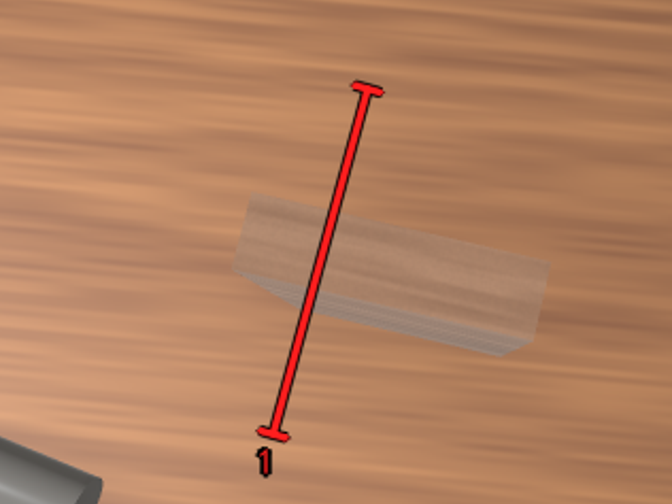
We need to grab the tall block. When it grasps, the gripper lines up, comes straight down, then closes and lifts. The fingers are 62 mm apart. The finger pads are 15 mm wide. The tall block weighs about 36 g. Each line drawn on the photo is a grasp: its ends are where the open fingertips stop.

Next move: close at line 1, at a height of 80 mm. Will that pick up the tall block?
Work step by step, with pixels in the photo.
Open fingertips: [273, 434] and [367, 89]
Way in: clear.
Between the pads: nothing. They close 5 mm short of it.
Answer: No
